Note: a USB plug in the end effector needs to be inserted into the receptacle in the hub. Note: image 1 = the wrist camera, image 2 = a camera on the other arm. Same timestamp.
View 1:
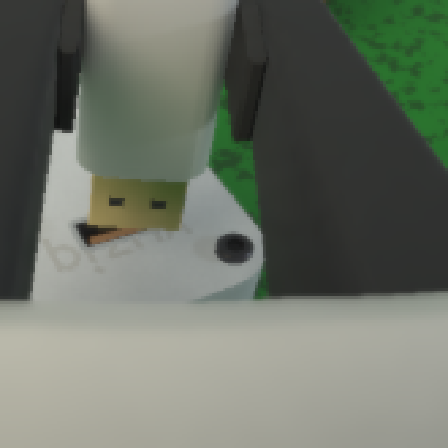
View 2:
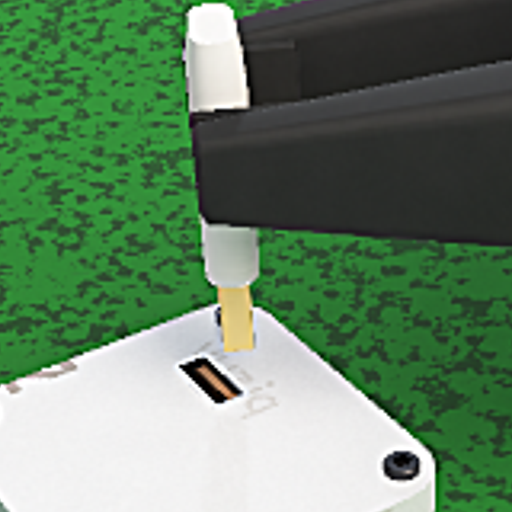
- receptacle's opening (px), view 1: (119, 225)
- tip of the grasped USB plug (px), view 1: (134, 217)
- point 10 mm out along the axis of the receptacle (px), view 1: (124, 181)
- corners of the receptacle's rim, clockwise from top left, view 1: (73, 224), (150, 202), (165, 224), (86, 247)
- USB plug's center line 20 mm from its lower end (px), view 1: (147, 116)
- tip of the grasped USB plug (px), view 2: (236, 329)
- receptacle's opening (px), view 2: (210, 380)
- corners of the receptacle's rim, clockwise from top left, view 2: (177, 366), (204, 355), (244, 394), (217, 405)
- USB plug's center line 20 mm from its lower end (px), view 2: (226, 209)
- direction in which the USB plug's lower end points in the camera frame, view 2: [0.07, 0.75, 0.66]
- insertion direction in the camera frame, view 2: [0.07, 0.74, 0.67]
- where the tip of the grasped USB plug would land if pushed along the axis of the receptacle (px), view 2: (240, 371)
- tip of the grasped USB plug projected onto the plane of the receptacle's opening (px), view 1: (130, 249)

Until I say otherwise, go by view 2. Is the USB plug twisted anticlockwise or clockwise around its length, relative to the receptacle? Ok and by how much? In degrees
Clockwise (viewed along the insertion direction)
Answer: clockwise, 27 degrees

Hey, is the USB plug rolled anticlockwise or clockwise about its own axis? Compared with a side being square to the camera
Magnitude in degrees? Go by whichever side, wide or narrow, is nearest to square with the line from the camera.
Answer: anticlockwise, 1 degree

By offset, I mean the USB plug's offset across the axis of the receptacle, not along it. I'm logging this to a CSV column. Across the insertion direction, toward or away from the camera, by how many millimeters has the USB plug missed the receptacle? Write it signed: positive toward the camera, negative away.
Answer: -1.6

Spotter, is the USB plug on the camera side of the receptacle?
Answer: No
